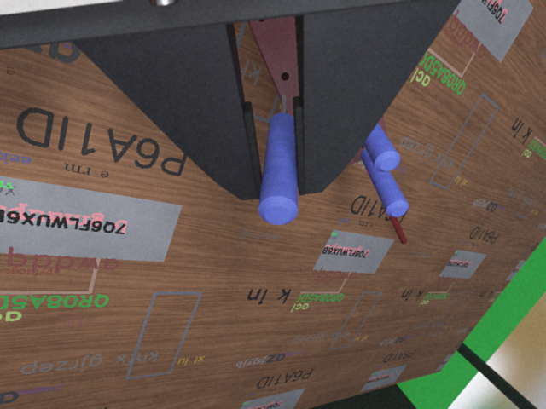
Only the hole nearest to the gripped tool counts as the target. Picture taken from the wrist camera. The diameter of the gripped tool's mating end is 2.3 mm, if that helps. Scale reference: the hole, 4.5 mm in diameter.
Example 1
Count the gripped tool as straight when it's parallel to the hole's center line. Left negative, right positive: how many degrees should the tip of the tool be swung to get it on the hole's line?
-5.1°

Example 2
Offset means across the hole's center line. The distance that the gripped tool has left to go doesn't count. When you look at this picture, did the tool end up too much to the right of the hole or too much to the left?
left

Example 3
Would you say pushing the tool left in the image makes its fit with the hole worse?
Yes

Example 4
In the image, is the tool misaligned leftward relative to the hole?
Yes

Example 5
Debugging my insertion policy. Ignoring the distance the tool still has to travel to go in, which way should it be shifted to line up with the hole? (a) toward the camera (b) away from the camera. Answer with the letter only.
b

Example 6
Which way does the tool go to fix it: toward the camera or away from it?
Away from the camera, 1 mm.
